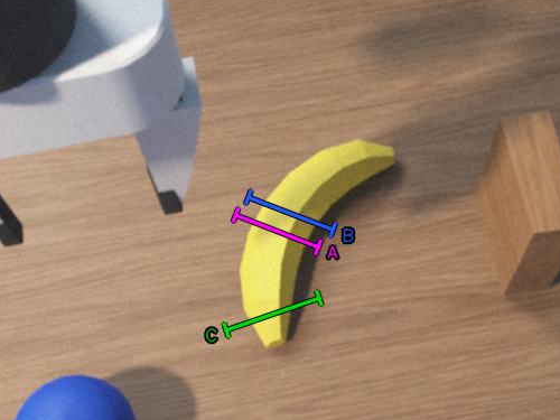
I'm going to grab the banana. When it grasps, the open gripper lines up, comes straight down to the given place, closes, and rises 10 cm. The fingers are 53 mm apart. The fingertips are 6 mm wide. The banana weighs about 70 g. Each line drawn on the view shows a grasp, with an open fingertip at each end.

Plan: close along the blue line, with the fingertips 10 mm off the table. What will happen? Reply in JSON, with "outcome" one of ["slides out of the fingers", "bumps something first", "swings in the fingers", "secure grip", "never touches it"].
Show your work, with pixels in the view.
Open fingertips: (248, 197) and (333, 229)
Way in: clear.
The fingers overlap it by 17 mm from their tips.
Width at the pads: 32 mm
Once gripped, the pads press on it about 5° from head-on.
Weight: about 70 g
Center of mass: (301, 219), 8 mm horizontally from the middle of where it's gripped
The pads can hold that.
Answer: {"outcome": "secure grip"}
